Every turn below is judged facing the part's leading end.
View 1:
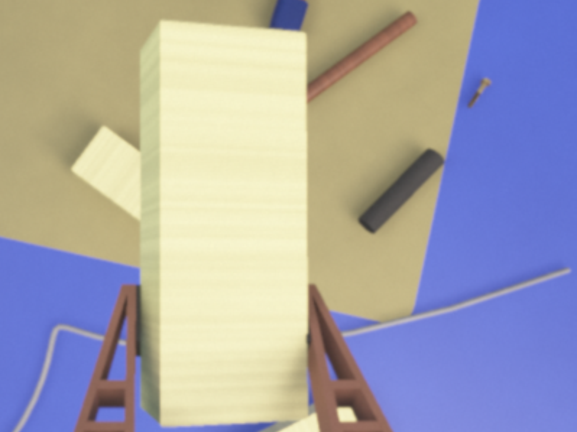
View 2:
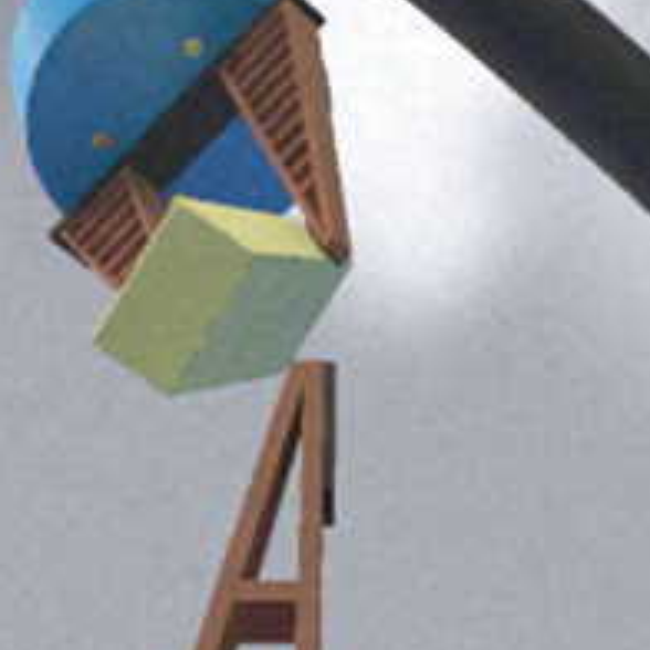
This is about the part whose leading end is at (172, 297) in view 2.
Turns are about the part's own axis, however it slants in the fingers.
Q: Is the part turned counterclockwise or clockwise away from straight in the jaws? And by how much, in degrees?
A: 12.9° counterclockwise
